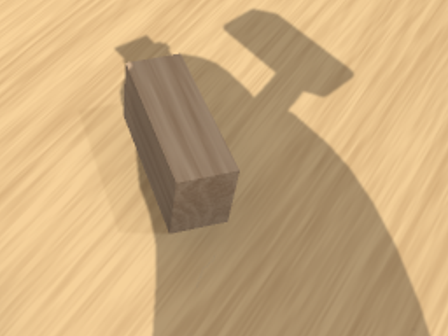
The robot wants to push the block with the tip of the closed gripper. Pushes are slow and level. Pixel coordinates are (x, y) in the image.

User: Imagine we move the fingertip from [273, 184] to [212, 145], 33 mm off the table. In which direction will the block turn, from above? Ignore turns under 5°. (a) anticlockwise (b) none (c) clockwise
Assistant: c
